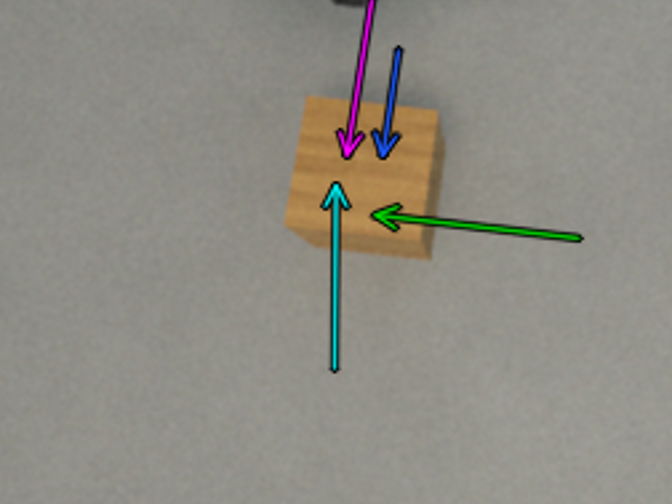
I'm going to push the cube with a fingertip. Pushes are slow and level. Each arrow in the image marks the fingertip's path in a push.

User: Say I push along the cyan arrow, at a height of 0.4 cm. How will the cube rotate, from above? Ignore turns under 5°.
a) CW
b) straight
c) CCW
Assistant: a
